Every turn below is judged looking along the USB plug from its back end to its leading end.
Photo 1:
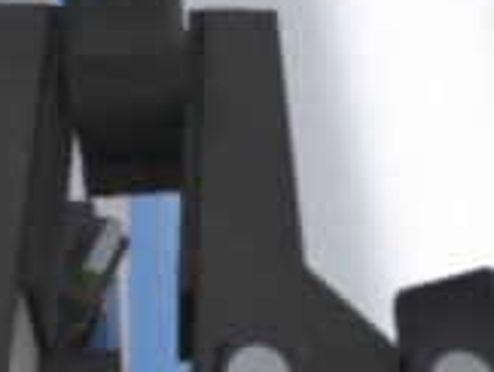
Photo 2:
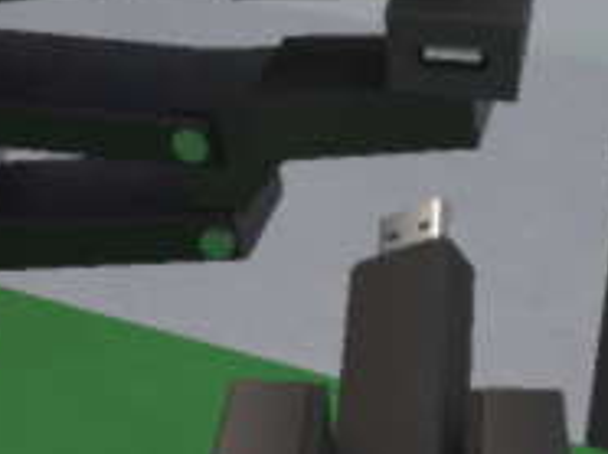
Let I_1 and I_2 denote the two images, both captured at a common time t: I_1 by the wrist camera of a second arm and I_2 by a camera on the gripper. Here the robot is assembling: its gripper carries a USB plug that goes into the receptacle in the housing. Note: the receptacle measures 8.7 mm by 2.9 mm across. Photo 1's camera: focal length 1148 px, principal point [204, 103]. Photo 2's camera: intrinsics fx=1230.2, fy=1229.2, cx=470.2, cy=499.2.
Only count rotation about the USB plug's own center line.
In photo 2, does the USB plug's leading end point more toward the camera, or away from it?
away
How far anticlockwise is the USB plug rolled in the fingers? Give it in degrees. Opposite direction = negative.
28
